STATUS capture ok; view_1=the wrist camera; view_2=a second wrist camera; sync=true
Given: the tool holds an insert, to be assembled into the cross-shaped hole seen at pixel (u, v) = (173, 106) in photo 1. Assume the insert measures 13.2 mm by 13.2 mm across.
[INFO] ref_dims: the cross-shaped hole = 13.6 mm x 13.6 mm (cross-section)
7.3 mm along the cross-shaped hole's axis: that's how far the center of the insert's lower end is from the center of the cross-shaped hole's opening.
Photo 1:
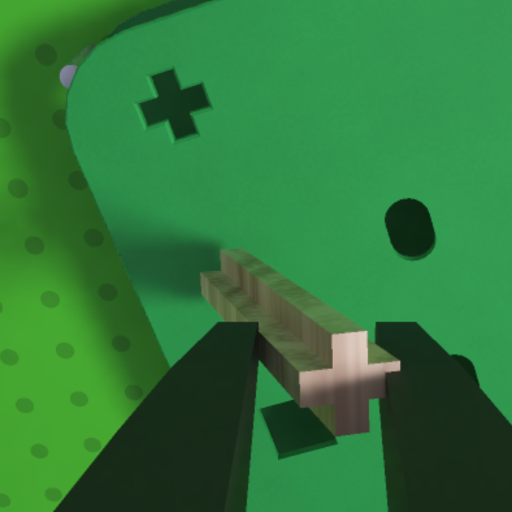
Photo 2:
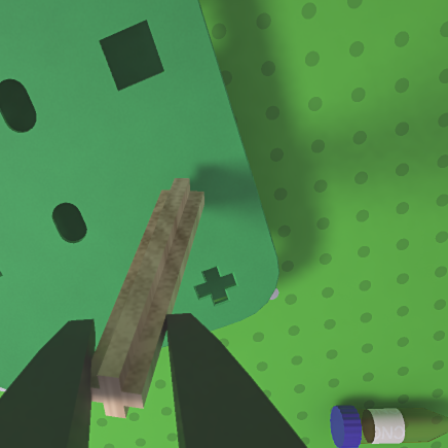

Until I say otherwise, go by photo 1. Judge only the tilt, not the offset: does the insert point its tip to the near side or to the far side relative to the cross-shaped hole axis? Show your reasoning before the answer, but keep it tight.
Tip at (232, 280)
50 mm back along its center line: (291, 332)
If it were straight, that would be at (206, 414)
The difference has a component of 91.9 px to the near side
At about 5.52 px/mm, that's 91.9 / 5.52 = 16.6 mm
Its rear end leans asin(16.6 / 50) = 19° that way, so its tip points to the far side
Answer: Far side
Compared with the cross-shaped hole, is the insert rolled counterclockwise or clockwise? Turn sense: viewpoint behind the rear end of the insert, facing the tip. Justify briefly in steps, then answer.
Across its tip, its midline runs from (200, 283) to (263, 278)
Matched to the cross-shaped hole, that would run from (203, 292) to (261, 268)
So it's rolled about 18° clockwise
Answer: Clockwise
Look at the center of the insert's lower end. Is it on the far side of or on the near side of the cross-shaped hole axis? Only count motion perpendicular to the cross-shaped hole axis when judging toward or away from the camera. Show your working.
Photo 1: tip at (232, 280), cross-shaped hole at (173, 106)
Photo 2: tip at (183, 197), cross-shaped hole at (216, 286)
Let g be the gap along the axis, d the offset away from photo 1's camera, and s the offset to the right in photo 1
s ≈ 22.0 mm
In photo 1 it looks 25.0 mm out along the axis: 0.29 g + 0.94 d - 0.19 s = 25.0
In photo 2 it looks -29.5 mm out along the axis: 0.44 g - 0.73 d - 0.52 s = -29.5
Solving: g = 6.9 mm, d = 28.9 mm
Answer: Far side
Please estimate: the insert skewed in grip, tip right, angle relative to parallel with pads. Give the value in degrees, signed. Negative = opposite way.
-16
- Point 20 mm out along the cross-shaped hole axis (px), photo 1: (157, 135)
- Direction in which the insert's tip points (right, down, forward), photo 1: [-0.27, -0.17, 0.95]
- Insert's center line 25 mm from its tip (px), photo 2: (166, 244)
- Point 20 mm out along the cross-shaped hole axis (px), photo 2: (224, 312)
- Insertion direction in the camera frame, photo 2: [0.00, -0.43, 0.90]
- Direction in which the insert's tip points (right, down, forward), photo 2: [0.25, -0.65, 0.72]
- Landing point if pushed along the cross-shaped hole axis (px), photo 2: (181, 190)
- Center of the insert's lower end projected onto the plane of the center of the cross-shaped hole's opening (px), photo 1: (235, 266)
